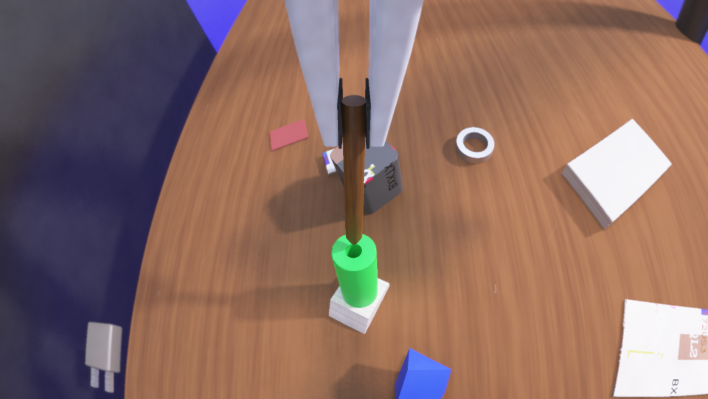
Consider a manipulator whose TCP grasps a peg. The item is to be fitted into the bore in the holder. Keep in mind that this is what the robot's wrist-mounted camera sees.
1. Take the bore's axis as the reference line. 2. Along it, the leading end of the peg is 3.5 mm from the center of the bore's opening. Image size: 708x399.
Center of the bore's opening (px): (353, 250)
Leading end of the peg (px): (353, 241)
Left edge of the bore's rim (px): (345, 252)
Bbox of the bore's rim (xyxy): [345, 243, 362, 258]
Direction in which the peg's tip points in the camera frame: [0.00, 0.70, 0.72]
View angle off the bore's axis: 32°
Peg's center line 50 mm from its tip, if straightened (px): (341, 150)
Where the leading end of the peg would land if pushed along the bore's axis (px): (354, 246)
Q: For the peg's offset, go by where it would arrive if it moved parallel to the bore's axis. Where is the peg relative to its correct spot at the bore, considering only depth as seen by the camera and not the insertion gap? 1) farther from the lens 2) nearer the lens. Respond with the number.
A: 1
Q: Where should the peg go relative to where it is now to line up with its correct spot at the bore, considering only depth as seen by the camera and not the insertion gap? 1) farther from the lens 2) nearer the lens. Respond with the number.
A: 2
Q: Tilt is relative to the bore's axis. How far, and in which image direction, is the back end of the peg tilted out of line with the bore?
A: 5° to the right
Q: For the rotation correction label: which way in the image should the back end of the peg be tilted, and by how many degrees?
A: Left, 5°
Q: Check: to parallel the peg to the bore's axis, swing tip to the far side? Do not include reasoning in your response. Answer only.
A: Yes
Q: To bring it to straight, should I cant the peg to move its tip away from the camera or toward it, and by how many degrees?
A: Tip away from the camera, 2°
